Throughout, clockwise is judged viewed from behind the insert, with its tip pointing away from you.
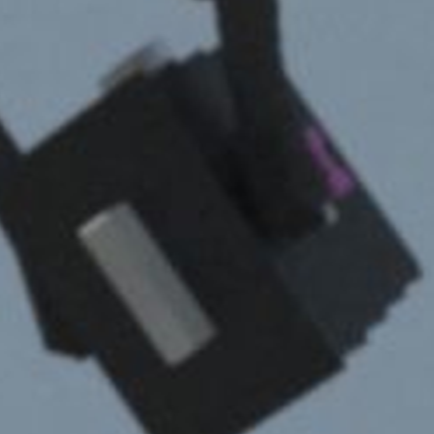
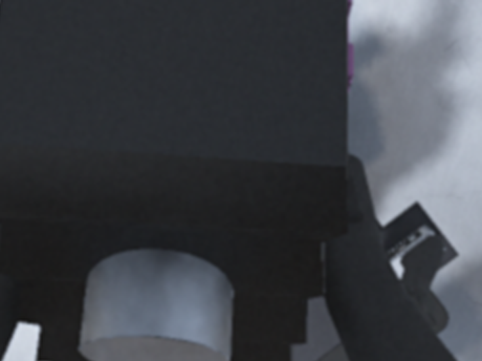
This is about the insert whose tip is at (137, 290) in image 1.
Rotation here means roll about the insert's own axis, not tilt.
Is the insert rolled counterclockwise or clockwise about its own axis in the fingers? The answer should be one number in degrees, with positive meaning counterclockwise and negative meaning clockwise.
-4

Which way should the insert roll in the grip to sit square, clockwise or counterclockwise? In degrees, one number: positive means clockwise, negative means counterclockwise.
-4
